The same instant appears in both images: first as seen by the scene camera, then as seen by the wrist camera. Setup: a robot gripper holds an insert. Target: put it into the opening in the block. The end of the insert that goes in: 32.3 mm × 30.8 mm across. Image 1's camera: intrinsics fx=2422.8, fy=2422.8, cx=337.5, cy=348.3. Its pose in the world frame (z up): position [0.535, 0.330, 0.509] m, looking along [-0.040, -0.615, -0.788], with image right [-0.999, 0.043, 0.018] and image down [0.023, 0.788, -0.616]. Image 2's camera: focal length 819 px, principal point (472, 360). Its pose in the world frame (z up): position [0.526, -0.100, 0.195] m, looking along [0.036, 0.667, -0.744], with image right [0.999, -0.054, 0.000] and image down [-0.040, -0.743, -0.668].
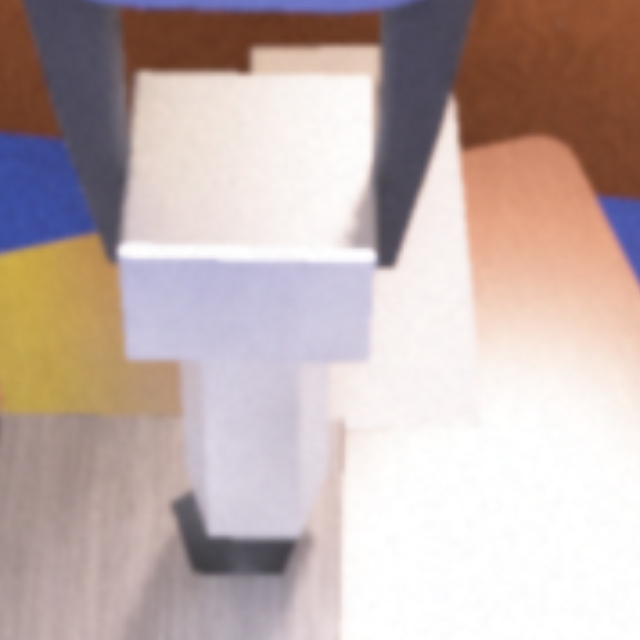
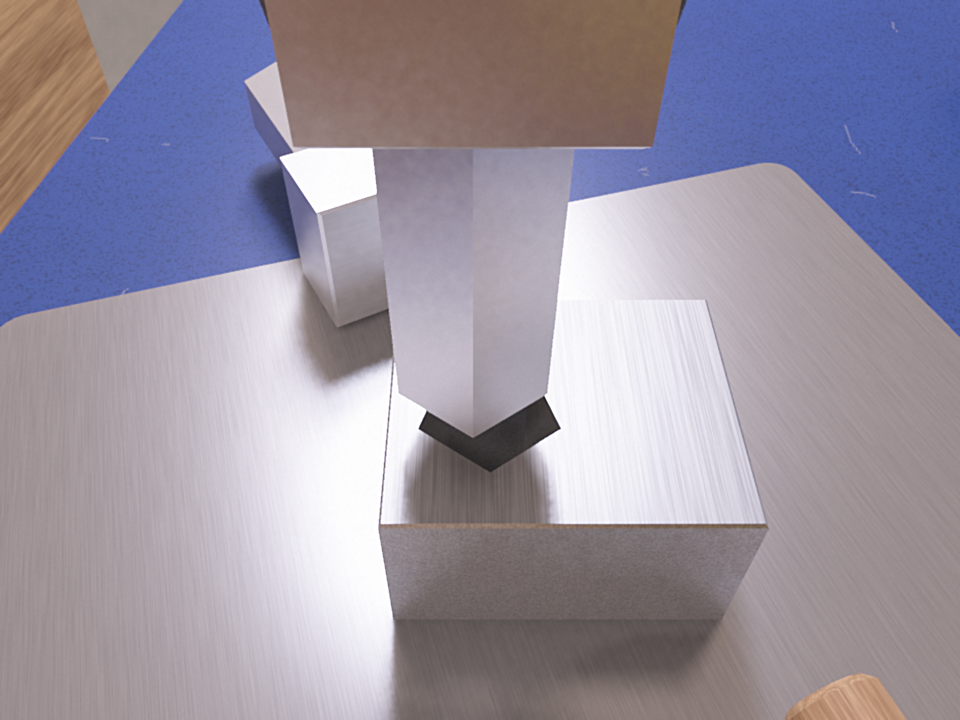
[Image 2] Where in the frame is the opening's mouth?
(489, 410)
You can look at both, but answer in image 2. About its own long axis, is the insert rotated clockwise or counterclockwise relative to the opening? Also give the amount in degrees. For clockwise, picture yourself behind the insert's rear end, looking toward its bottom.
0°
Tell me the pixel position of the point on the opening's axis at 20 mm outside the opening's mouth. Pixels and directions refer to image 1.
(238, 473)
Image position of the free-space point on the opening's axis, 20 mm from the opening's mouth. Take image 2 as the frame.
(490, 352)
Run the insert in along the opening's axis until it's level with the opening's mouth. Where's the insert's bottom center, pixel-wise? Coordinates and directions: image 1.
(256, 520)
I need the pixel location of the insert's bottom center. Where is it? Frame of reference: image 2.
(472, 377)
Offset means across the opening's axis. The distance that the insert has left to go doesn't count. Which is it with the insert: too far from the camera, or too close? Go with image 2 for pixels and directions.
Too close to the camera, 0.9 mm.
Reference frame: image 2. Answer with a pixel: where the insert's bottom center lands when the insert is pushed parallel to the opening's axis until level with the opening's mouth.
(472, 413)
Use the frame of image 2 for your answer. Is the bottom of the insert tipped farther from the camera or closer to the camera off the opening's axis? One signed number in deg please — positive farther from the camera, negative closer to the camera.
1
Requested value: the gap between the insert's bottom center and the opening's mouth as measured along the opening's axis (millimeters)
12.7 mm
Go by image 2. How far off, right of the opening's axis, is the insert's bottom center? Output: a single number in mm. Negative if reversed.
-3.8
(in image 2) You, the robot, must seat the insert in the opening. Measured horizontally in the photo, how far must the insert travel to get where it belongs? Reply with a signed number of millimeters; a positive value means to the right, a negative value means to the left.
+3.8 mm
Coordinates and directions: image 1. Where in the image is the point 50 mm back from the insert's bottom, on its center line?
(254, 350)
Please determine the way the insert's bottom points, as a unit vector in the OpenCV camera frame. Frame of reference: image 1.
[-0.02, 0.63, 0.78]
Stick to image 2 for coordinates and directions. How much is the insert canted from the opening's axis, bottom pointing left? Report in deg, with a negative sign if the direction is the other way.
0
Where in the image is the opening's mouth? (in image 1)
(240, 523)
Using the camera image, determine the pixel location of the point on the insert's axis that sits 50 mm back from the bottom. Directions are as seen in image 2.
(472, 195)
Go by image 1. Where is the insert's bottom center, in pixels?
(256, 489)
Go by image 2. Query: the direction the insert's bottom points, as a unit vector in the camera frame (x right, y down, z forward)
[0.00, 0.66, 0.75]
